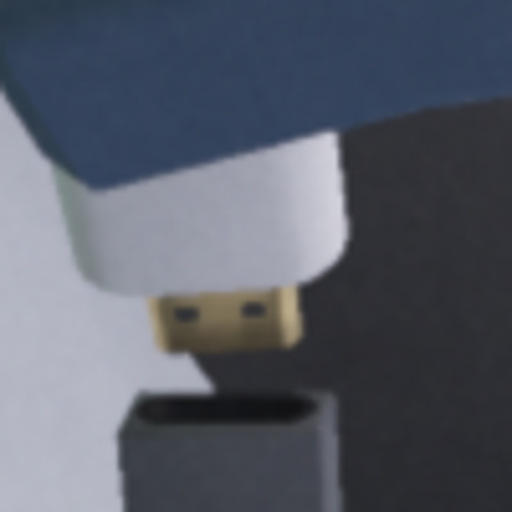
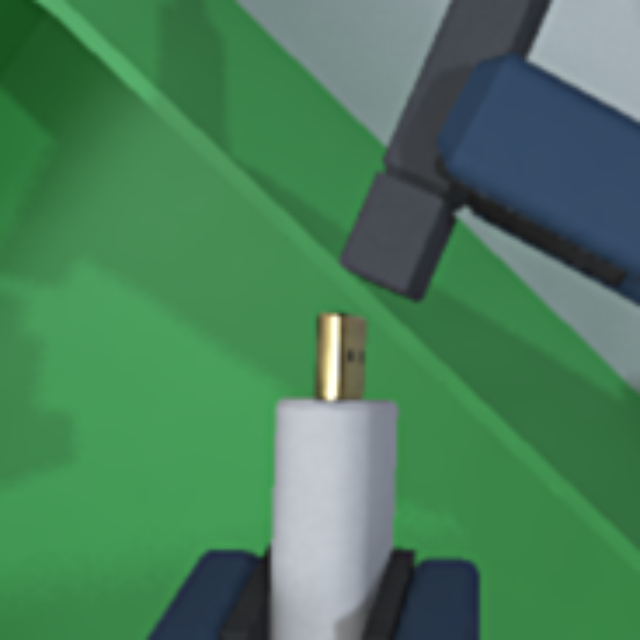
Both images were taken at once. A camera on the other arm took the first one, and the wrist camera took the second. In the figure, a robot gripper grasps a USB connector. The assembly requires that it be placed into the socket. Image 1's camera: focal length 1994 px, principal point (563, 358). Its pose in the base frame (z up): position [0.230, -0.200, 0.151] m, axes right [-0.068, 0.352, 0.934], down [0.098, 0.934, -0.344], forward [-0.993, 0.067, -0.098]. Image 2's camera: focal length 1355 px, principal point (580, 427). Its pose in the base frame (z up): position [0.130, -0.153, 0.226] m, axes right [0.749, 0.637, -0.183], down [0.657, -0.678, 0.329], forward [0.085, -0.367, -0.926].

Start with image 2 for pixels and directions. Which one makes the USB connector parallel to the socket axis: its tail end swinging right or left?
left
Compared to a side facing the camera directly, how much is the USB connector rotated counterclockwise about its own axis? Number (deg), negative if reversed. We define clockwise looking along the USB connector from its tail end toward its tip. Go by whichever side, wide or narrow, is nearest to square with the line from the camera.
15
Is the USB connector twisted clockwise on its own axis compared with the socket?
no
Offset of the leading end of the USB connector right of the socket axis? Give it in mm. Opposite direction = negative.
-1.9
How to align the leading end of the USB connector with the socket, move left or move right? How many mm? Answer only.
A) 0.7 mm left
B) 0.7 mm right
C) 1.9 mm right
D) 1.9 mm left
C
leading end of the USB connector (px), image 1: (228, 339)
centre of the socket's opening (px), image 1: (227, 409)
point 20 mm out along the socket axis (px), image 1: (202, 66)
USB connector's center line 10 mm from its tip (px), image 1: (204, 205)
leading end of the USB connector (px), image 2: (342, 315)
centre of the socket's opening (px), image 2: (380, 285)
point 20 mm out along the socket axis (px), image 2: (284, 507)
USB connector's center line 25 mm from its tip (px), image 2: (332, 616)
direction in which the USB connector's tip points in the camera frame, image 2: [0.04, -1.00, -0.03]
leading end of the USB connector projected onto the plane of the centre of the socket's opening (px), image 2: (359, 276)
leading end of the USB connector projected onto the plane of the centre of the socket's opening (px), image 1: (232, 395)
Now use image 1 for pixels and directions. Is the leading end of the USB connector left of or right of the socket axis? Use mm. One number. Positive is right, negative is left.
0.4
